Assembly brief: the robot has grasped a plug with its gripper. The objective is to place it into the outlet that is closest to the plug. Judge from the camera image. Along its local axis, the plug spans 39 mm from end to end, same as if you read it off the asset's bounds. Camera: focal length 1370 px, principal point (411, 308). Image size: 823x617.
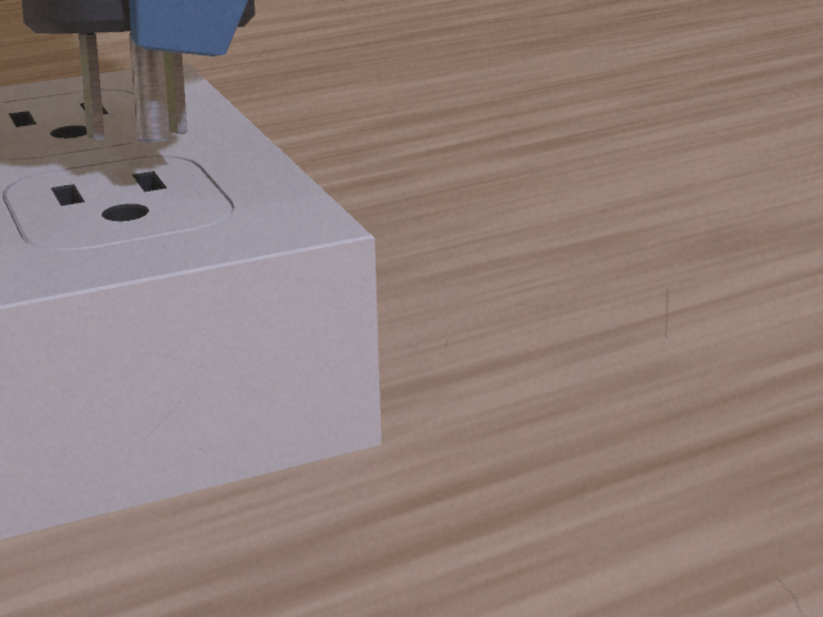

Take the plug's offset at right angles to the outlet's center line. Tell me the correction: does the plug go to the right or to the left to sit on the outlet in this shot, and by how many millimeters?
To the left, 5 millimeters

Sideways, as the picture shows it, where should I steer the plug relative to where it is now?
Further left

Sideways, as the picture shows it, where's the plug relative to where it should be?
Too far right

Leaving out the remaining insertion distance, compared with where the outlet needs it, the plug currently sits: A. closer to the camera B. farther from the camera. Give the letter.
B

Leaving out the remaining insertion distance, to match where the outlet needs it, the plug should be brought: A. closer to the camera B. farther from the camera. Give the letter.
A

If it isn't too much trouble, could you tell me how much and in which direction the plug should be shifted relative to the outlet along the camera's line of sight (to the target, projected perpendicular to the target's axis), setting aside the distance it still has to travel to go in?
2 mm toward the camera

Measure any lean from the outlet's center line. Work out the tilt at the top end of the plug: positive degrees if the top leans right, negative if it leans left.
+2°

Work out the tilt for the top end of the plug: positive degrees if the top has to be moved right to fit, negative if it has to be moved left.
-2°

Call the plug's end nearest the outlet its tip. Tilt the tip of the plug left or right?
Right

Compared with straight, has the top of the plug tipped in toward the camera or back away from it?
It has tipped 14 degrees back away from the camera.

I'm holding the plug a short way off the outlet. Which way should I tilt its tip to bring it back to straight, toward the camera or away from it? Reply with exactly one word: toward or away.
away
